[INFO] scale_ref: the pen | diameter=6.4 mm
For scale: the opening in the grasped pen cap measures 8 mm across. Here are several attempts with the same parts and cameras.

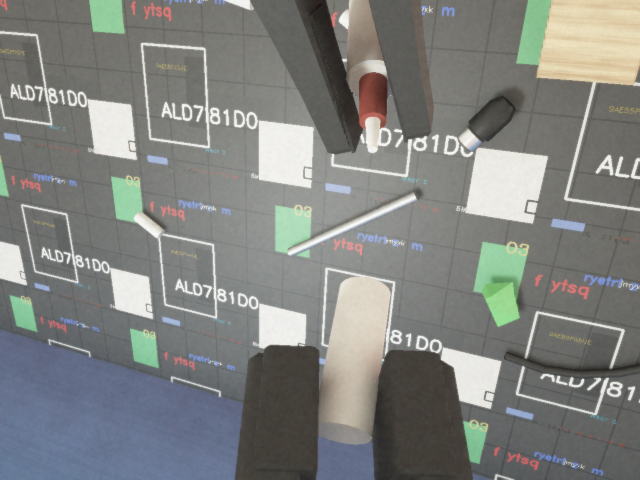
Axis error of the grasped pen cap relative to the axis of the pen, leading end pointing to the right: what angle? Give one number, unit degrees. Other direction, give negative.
7
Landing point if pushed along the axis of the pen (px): (366, 182)
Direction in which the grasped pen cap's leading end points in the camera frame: [0.19, -0.78, 0.59]

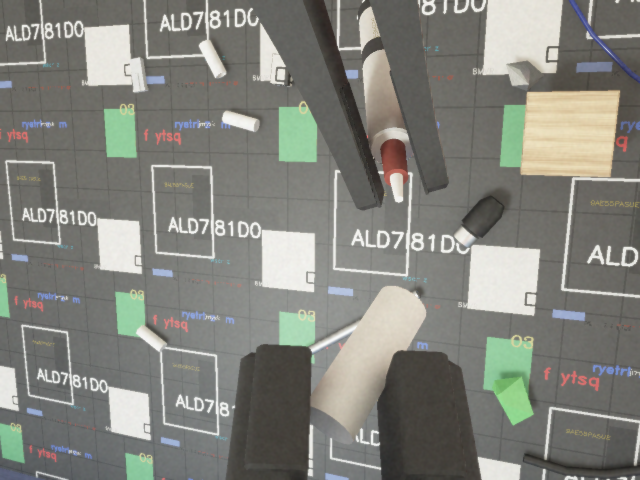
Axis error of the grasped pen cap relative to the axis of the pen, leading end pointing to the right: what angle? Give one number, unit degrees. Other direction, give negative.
31
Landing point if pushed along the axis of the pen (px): (392, 205)
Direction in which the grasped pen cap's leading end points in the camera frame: [0.53, -0.65, 0.54]

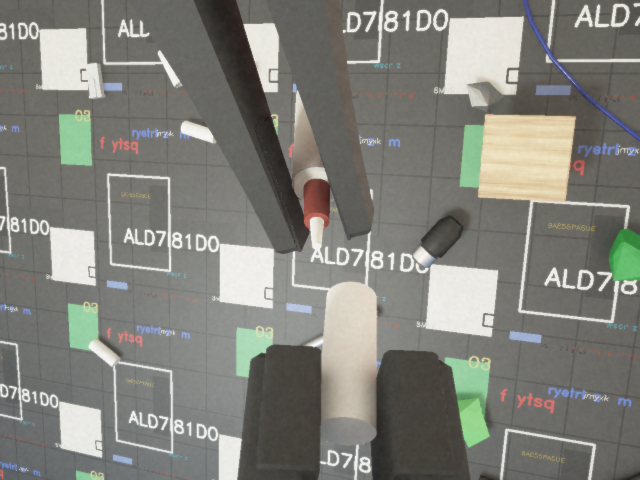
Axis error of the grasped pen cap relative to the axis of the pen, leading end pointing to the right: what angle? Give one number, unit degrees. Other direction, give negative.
4
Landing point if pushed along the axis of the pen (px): (349, 254)
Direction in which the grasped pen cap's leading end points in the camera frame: [0.08, -0.70, 0.71]

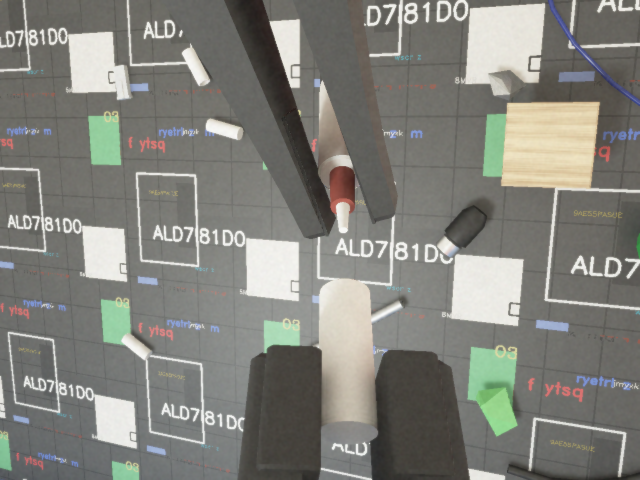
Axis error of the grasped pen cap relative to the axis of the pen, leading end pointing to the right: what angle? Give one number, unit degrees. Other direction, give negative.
0
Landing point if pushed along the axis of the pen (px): (343, 229)
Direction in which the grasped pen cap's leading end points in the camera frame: [0.01, -0.75, 0.66]

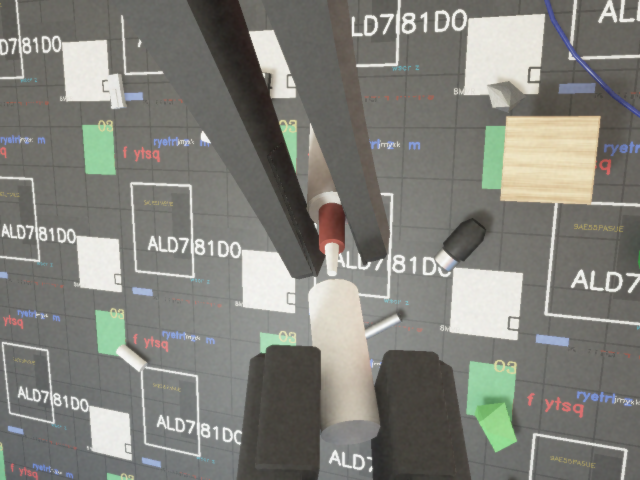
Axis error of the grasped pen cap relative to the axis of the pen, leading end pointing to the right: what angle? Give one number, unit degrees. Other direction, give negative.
-6
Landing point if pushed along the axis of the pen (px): (333, 268)
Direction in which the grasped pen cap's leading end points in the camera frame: [-0.09, -0.74, 0.67]

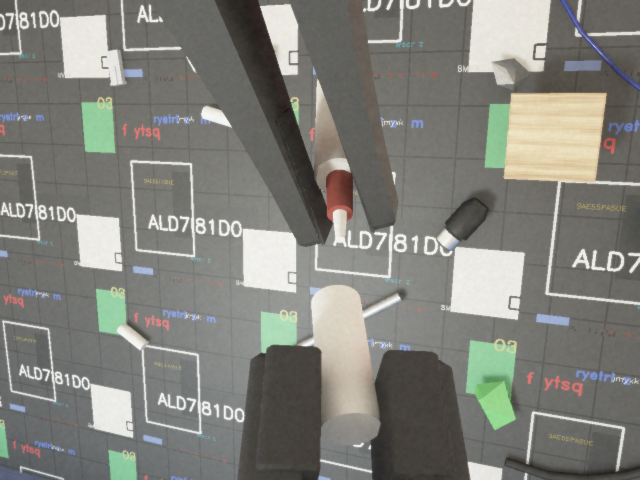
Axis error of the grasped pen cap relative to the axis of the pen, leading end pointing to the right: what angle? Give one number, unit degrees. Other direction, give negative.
-5
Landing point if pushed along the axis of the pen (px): (335, 256)
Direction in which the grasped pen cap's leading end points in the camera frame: [-0.06, -0.65, 0.76]

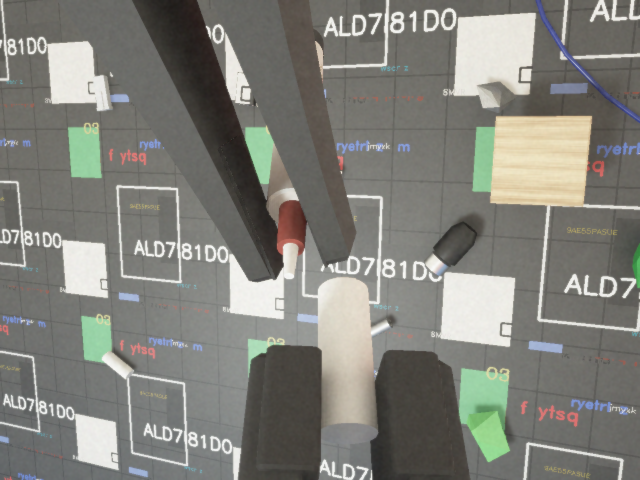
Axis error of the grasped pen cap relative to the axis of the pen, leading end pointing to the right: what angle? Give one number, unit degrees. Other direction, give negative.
-1
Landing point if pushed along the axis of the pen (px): (342, 289)
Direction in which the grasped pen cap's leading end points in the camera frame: [0.00, -0.77, 0.64]

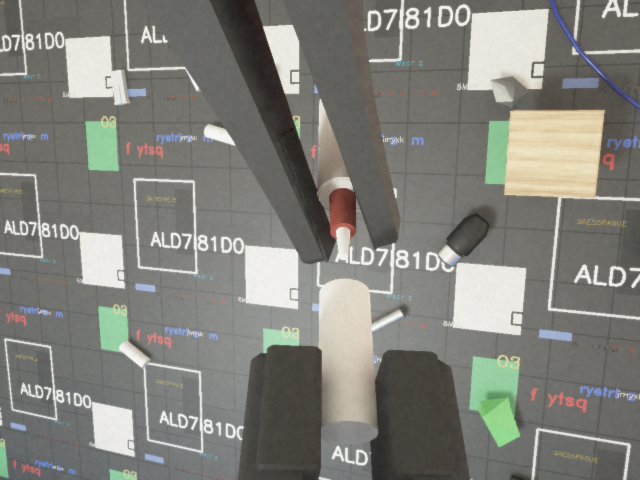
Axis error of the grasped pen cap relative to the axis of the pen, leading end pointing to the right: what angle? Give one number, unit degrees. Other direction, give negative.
0
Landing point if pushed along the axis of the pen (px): (343, 257)
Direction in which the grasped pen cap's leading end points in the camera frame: [0.01, -0.75, 0.66]
